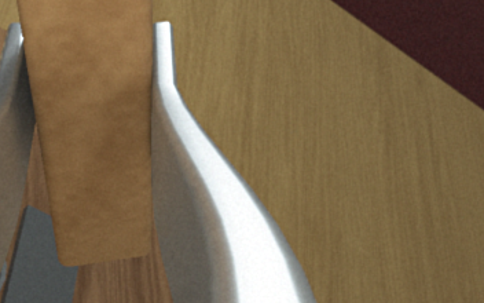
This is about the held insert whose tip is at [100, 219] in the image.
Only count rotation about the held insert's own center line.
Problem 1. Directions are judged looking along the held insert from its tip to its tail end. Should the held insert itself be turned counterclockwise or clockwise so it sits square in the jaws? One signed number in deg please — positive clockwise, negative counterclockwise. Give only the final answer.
-9
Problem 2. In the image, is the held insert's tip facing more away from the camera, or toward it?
away
